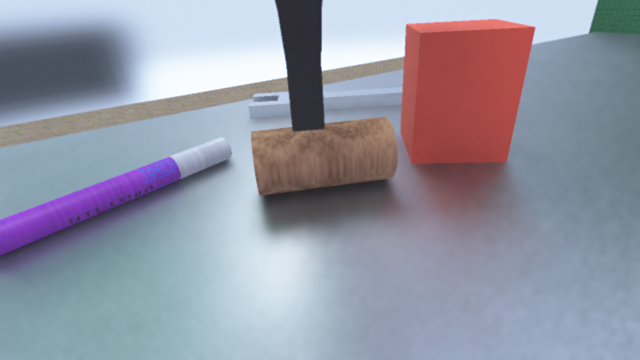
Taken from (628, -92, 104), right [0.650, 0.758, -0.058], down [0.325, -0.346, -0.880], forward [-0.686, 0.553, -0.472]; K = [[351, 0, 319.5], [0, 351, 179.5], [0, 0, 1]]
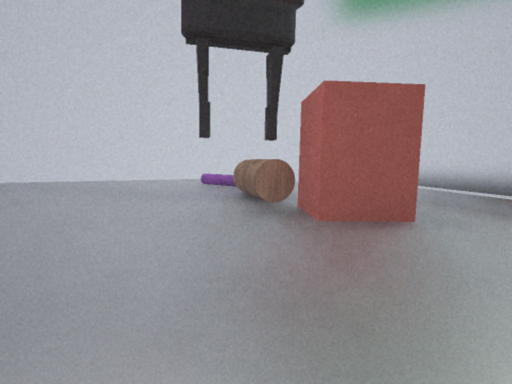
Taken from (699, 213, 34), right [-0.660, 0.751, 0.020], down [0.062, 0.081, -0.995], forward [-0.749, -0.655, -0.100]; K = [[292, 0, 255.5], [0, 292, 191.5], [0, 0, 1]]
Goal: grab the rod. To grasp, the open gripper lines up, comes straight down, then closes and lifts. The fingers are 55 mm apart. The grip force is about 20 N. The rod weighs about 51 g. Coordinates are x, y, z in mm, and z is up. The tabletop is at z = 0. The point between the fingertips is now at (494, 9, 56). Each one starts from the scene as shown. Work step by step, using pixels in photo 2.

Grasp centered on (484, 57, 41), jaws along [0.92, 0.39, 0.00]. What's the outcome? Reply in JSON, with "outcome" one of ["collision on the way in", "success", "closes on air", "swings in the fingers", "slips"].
Open fingertips: (276, 153) and (290, 155)
Their height above the table: 41 mm
Way in: clear.
Between the pads: nothing. They close 4 mm short of it.
Answer: {"outcome": "closes on air"}

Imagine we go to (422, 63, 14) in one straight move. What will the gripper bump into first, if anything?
Path of the gripper's tip: (238, 139) to (322, 182)
Height above the table: 56 mm to 14 mm
After 47 mm, a finger hits the rod at (252, 160).
Answer: The rod

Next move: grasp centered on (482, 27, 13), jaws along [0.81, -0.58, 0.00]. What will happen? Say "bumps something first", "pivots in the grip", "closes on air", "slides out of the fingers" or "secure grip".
Open fingertips: (231, 183) and (286, 183)
Their height above the table: 13 mm
Way in: clear.
The fingers overlap it by 24 mm from their tips.
Width at the pads: 37 mm
Once gripped, the pads press on it head-on.
Weight: about 51 g
Center of mass: (260, 178), 1 mm horizontally from the middle of where it's gripped
The pads can hold that.
Answer: secure grip

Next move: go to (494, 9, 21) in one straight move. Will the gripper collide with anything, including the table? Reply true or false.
Path of the gripper's tip: (238, 139) to (237, 174)
Height above the table: 56 mm to 21 mm
After 22 mm, a finger hits the rod at (267, 161).
Answer: true

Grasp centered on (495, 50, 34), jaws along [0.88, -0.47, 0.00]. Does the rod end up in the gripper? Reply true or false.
Open fingertips: (240, 161) and (297, 162)
Their height above the table: 34 mm
Way in: clear.
The fingers overlap it by 3 mm from their tips.
They meet a corner or a slope.
That's too steep for friction to hold.
Answer: false

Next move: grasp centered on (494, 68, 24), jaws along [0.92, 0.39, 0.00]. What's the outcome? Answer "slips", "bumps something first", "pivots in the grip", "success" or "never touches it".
Open fingertips: (279, 175) and (293, 173)
Their height above the table: 24 mm
Way in: clear.
The fingers overlap it by 12 mm from their tips.
They meet a corner or a slope.
That's too steep for friction to hold.
Answer: slips

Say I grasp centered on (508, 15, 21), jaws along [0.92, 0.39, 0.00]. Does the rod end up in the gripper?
Open fingertips: (219, 176) and (242, 174)
Their height above the table: 21 mm
Way in: a finger hits the rod at (250, 159).
Answer: No

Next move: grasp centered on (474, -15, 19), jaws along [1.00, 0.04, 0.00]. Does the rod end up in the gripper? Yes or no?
Open fingertips: (216, 175) and (250, 174)
Their height above the table: 19 mm
Way in: clear.
The fingers overlap it by 14 mm from their tips.
They meet a corner or a slope.
That's too steep for friction to hold.
Answer: No
